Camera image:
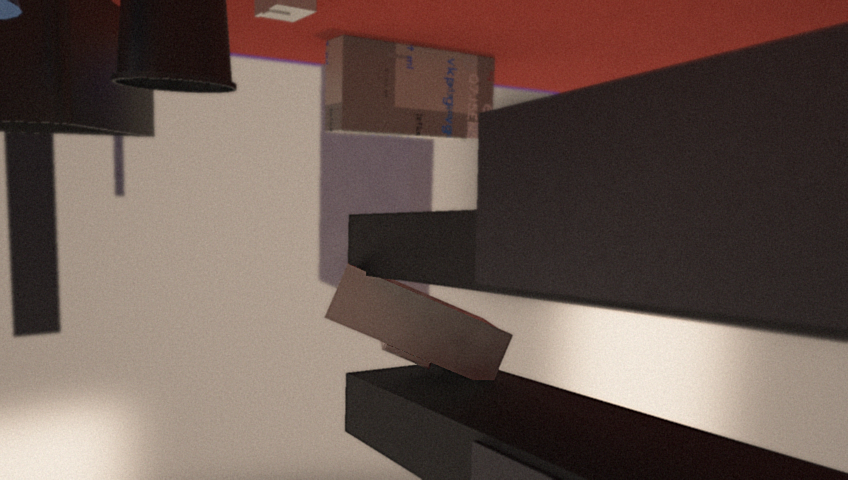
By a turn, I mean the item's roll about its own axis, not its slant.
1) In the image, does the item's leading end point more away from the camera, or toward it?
Away
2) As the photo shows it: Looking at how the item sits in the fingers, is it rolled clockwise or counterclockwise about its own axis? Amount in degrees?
Clockwise, 23°
